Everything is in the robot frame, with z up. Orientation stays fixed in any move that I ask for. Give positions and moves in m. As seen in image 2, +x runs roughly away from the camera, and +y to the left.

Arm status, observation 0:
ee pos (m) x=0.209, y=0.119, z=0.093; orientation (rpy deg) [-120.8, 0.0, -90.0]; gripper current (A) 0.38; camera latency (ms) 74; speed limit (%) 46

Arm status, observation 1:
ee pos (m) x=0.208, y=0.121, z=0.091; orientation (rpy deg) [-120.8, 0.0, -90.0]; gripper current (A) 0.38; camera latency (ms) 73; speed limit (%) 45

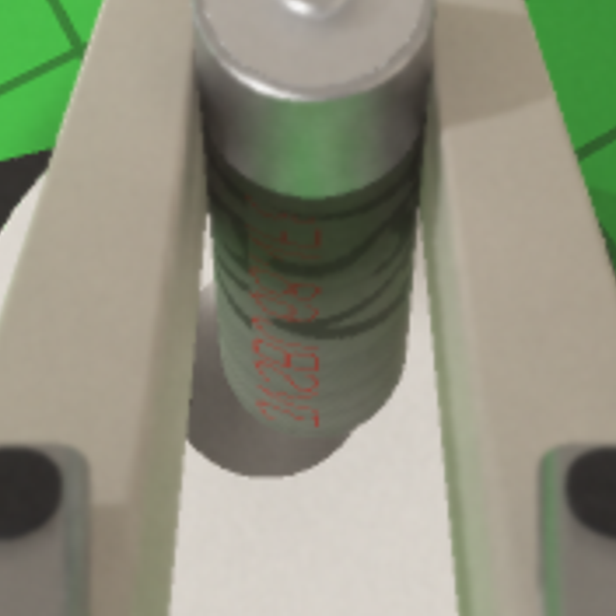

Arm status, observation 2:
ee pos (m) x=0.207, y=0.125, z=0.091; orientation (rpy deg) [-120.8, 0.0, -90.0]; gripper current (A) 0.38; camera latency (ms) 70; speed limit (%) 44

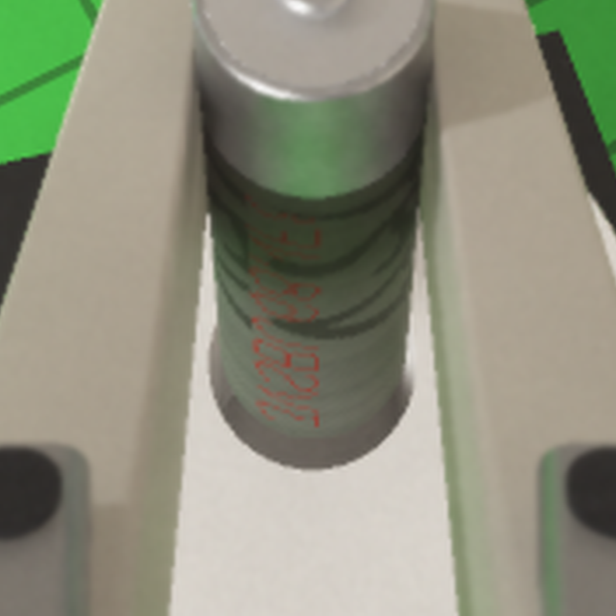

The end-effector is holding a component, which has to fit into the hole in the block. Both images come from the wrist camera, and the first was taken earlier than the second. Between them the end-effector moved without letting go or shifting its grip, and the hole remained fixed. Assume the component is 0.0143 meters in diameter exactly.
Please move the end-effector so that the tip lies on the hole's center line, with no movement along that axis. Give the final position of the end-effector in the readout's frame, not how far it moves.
x=0.210, y=0.125, z=0.091
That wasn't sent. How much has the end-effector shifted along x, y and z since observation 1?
x=-0.001, y=0.004, z=0.000
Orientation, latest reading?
[-120.8, 0.0, -90.0]
